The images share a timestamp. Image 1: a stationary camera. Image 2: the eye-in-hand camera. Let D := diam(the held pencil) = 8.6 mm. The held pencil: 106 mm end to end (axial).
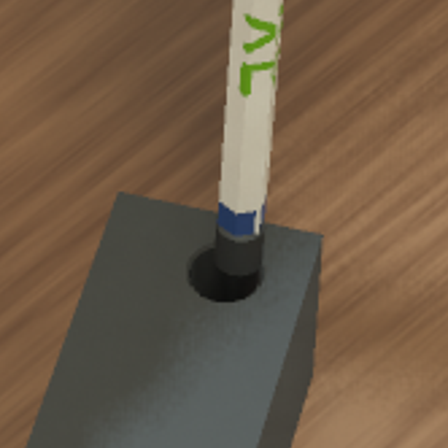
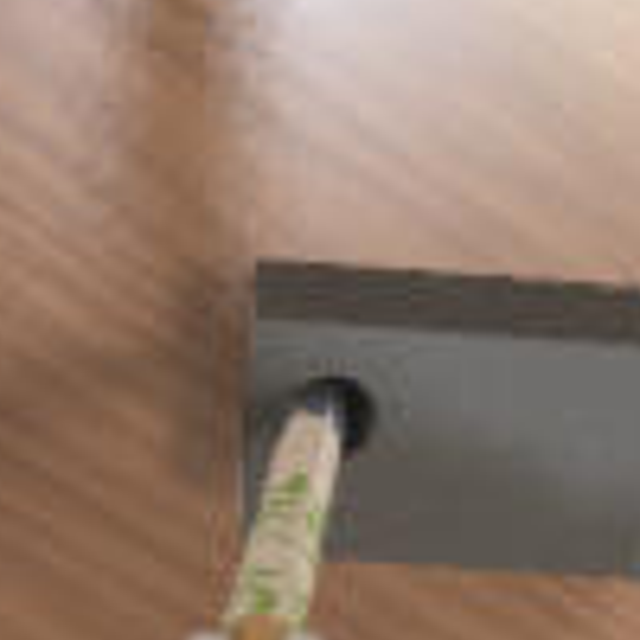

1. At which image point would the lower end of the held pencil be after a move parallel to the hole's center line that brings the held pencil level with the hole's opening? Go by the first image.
(237, 264)
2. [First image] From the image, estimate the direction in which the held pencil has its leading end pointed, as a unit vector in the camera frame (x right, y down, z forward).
[-0.03, 0.63, 0.78]
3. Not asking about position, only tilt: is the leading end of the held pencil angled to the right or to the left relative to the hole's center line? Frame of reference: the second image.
Right
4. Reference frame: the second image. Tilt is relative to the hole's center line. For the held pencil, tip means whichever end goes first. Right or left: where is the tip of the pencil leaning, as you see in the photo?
right
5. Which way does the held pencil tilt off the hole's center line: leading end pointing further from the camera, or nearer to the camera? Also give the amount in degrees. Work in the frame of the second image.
Further, 2°
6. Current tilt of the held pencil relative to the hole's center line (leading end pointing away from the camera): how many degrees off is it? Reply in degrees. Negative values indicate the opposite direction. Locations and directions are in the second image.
2
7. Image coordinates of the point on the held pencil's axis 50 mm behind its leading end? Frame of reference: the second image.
(290, 518)
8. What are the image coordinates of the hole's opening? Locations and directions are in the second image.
(333, 418)
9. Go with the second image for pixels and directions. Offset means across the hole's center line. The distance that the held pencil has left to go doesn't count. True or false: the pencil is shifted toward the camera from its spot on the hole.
True
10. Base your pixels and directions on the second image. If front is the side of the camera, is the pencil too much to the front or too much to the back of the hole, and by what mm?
Too much to the front, 2.2 mm.
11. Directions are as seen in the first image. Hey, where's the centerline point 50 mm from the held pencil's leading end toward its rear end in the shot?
(254, 51)
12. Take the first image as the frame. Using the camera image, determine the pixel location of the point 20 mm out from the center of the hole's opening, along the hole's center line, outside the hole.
(227, 200)
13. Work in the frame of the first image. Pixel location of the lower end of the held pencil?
(237, 262)
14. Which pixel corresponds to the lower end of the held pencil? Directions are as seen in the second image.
(319, 407)
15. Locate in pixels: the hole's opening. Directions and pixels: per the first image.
(225, 272)
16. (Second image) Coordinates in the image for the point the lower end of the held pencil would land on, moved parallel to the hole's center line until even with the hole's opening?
(318, 406)
